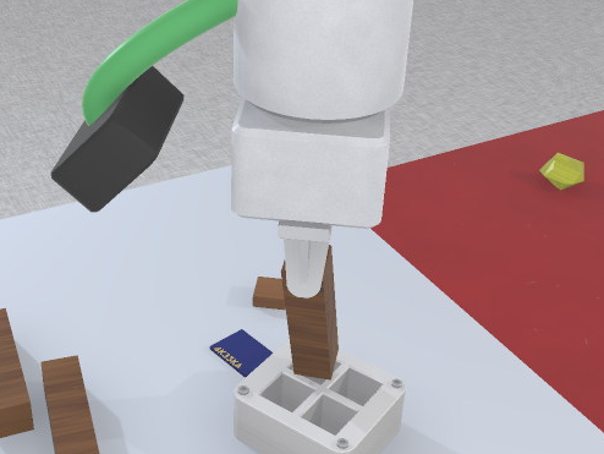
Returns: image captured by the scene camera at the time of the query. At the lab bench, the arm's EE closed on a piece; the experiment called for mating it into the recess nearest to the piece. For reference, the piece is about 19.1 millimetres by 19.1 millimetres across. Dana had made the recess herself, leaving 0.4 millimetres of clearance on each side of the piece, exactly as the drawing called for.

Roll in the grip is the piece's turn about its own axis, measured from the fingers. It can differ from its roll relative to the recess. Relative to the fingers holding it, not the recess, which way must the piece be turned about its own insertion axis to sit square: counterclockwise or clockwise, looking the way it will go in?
Counterclockwise
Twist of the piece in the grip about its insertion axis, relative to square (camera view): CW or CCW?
CW
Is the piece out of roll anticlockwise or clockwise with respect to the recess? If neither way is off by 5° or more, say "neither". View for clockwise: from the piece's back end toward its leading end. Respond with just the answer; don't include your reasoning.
anticlockwise
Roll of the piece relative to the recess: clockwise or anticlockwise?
anticlockwise
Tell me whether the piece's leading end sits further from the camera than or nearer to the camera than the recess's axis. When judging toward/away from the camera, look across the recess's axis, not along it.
nearer
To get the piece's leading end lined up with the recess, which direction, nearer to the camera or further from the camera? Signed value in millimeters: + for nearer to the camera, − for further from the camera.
-4
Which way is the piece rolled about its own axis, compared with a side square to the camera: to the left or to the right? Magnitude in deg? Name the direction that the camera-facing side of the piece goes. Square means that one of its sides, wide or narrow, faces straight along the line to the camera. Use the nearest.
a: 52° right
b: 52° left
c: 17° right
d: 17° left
d
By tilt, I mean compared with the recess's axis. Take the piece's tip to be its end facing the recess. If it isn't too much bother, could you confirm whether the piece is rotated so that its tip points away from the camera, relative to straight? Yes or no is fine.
Yes
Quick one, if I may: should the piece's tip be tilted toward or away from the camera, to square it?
Toward
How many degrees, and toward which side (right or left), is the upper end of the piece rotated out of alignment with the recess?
6° to the left
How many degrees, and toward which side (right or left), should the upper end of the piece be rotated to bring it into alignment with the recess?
6° to the right
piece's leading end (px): [316, 361]
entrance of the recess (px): [315, 364]
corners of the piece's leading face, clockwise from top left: [302, 343], [338, 349], [331, 380], [293, 374]
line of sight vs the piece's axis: 35°
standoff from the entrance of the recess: 6 mm
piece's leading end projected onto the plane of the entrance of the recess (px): [315, 370]
